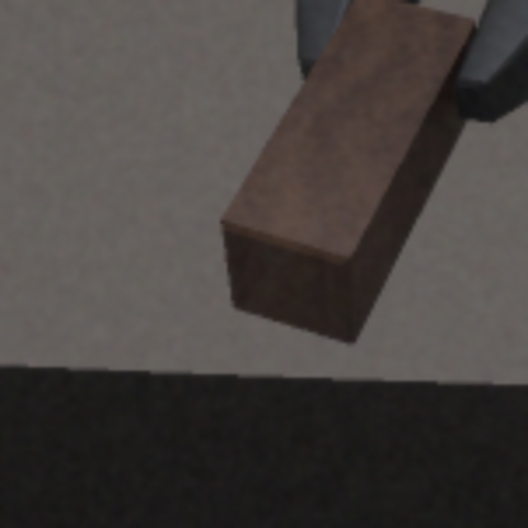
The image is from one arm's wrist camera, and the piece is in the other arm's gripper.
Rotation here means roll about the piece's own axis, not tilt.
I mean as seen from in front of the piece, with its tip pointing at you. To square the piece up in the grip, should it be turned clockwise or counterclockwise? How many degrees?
counterclockwise, 9 degrees
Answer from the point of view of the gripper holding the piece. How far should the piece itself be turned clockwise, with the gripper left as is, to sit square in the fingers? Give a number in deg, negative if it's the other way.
9
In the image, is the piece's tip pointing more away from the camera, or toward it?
toward
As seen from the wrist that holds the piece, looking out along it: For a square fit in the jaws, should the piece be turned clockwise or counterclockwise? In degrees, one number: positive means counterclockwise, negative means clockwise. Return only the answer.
-9
